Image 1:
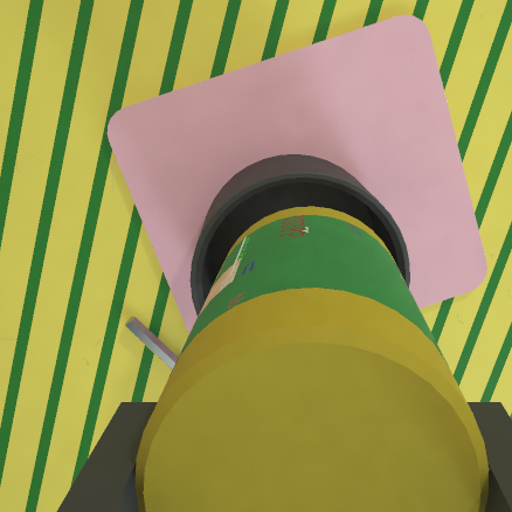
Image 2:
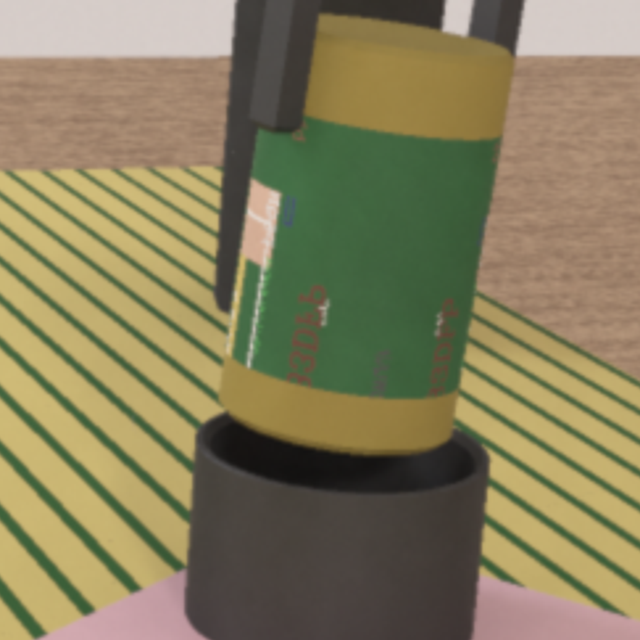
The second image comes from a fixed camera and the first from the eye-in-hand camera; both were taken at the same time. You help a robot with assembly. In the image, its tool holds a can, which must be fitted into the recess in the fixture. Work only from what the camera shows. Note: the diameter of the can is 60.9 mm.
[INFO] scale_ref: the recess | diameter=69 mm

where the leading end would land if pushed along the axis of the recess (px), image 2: [331, 443]
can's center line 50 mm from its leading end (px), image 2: [364, 232]
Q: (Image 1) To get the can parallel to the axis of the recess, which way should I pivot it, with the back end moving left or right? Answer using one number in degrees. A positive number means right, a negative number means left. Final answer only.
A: 5
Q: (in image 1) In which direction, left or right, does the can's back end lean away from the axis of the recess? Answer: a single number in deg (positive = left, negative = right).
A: 5
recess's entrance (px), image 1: [302, 281]
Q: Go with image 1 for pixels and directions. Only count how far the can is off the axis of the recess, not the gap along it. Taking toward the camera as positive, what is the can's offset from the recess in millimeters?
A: -2.5 mm
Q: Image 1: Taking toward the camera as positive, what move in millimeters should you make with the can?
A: 2.5 mm
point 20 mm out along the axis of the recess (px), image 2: [348, 371]
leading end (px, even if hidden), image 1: [309, 293]
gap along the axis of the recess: 6.2 mm
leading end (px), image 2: [333, 420]
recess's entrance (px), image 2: [342, 445]
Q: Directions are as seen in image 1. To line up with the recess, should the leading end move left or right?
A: left
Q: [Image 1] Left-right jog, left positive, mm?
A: 1.4 mm
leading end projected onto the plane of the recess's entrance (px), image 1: [307, 287]
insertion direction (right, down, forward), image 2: [-0.07, 0.96, 0.26]
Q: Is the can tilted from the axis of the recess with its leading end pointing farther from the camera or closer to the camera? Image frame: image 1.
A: farther
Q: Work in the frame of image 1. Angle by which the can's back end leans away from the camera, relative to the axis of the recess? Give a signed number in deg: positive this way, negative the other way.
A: -2
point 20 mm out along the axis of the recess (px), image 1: [307, 303]
